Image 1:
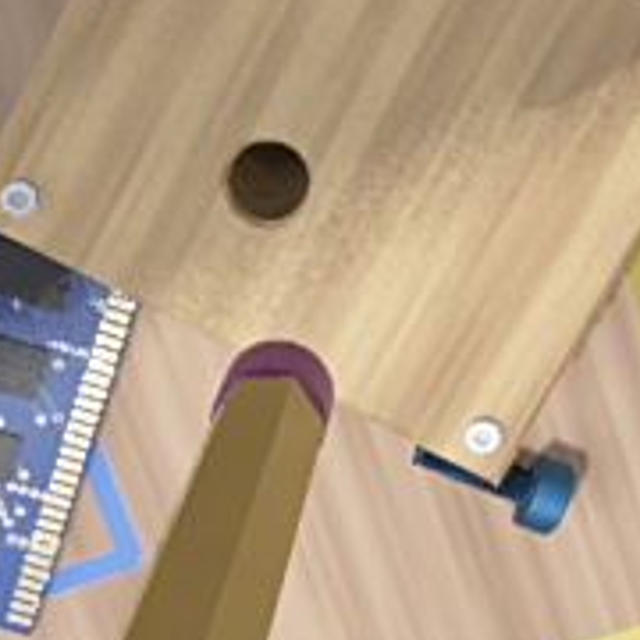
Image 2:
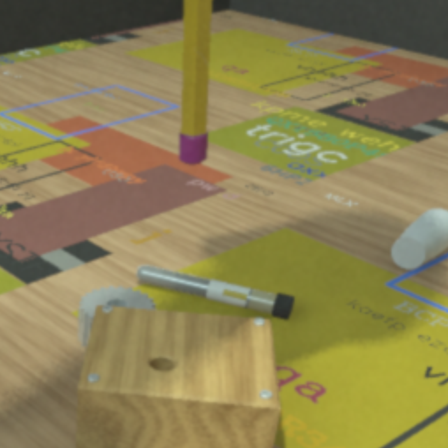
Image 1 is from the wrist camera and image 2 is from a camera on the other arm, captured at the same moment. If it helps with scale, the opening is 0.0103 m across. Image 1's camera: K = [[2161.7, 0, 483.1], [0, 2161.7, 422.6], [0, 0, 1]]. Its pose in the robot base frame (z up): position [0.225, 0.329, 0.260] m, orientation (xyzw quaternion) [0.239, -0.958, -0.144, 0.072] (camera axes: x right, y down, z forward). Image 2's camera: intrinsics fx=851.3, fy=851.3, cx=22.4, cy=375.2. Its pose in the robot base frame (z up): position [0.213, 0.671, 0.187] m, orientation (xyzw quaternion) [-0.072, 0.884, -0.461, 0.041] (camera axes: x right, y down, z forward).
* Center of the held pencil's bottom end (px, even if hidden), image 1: (280, 389)
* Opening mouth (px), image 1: (269, 182)
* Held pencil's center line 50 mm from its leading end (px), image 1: (200, 614)
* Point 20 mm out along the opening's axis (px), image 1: (264, 217)
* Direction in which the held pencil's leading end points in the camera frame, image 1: [0.01, -0.31, 0.95]
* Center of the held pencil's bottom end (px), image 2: (192, 160)
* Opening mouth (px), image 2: (162, 362)
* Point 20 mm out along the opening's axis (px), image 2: (166, 320)
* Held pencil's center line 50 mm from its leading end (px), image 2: (197, 7)
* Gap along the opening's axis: 84 mm
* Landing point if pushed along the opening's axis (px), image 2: (170, 362)
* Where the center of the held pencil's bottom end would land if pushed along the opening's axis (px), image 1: (293, 189)
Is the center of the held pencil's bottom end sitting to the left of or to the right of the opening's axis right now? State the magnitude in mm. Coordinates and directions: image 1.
Right, 3 mm
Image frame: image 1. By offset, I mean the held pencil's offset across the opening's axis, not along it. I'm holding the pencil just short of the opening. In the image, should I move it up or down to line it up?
up
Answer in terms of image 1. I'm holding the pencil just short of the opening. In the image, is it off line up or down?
down
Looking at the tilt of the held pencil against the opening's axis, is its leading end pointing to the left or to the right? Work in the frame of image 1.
Right
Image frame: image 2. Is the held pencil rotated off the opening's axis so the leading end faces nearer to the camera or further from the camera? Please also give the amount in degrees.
Further, 2°
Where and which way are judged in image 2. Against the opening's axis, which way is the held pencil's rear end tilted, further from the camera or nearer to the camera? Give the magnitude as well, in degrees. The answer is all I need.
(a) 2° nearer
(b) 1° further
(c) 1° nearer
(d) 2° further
a
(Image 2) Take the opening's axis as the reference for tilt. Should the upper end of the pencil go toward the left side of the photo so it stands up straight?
No
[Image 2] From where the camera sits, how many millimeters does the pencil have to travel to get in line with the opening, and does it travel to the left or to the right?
3 mm, to the left
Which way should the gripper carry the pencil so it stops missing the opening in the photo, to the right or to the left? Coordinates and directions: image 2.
It should carry it to the left.
